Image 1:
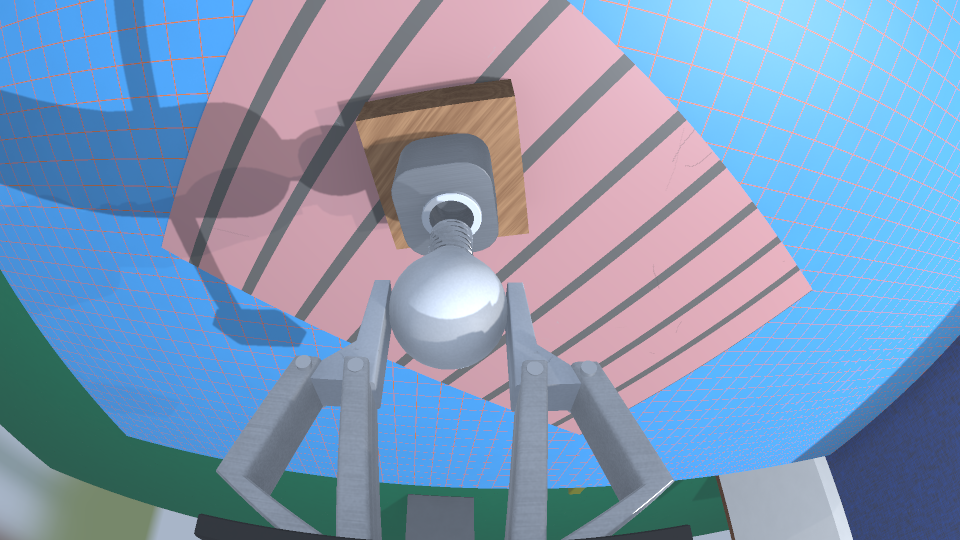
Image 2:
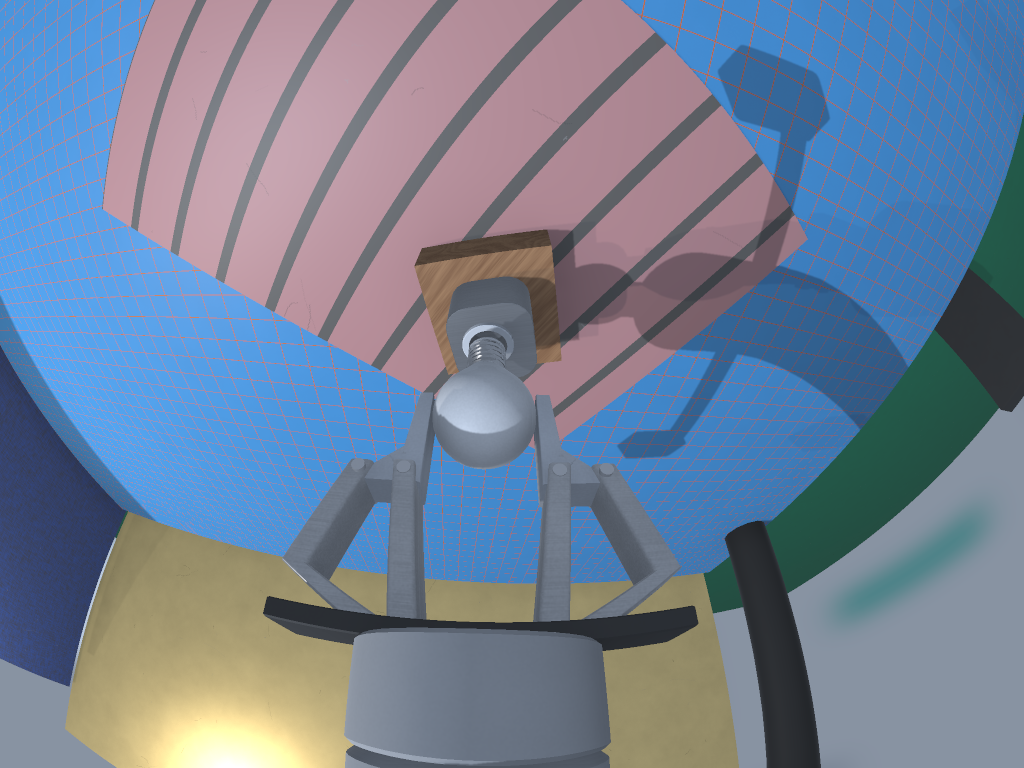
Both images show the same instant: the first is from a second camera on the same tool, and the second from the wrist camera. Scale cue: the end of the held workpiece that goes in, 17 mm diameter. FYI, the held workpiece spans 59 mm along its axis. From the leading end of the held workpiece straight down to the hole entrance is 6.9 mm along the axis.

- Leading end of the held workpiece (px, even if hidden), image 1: [451, 235]
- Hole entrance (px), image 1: [451, 219]
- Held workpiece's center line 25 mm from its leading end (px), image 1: [449, 279]
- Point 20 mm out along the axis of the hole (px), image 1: [449, 251]
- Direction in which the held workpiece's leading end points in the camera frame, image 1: [-0.02, -0.68, 0.73]
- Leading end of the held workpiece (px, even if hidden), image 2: [487, 351]
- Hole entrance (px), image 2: [488, 346]
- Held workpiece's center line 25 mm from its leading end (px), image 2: [485, 390]
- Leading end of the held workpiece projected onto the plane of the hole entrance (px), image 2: [487, 341]
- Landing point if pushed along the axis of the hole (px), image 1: [452, 224]
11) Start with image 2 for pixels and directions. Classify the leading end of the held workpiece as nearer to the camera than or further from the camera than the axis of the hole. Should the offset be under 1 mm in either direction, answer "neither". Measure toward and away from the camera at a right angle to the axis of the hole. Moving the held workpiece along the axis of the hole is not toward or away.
Nearer
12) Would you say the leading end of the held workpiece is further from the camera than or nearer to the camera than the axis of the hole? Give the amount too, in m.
Nearer, 0.003 m
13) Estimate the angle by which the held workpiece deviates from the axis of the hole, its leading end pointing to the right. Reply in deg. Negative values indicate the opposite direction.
0.0
